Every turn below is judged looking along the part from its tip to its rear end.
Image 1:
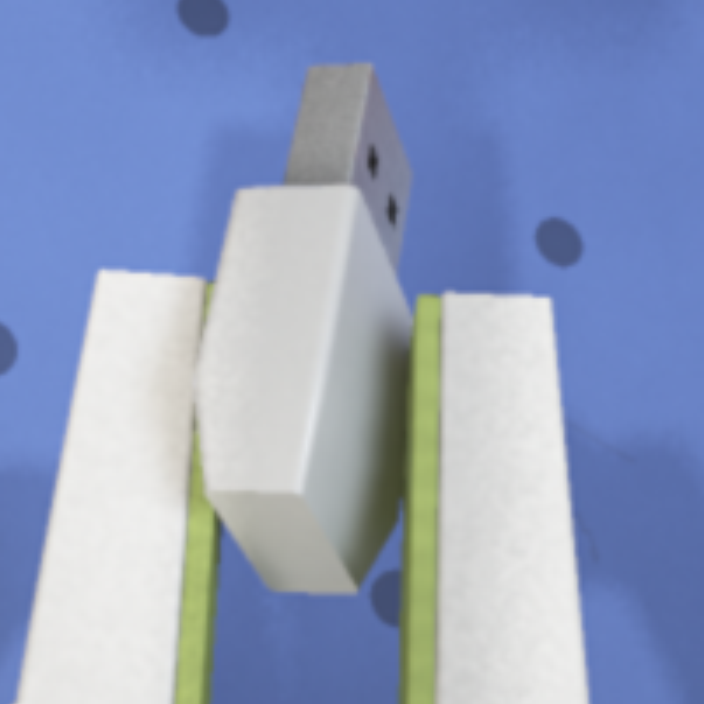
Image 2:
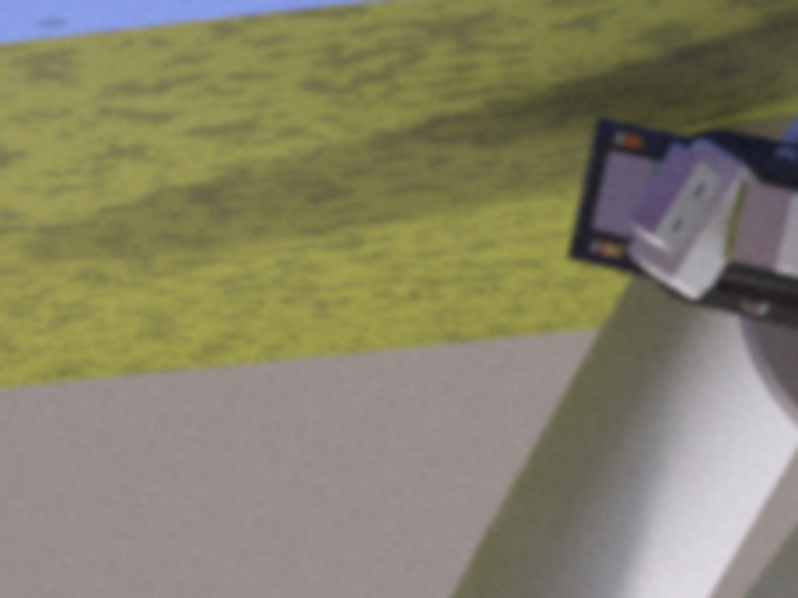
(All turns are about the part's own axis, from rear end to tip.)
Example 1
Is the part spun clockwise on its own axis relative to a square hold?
yes
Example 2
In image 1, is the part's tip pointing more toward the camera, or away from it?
away
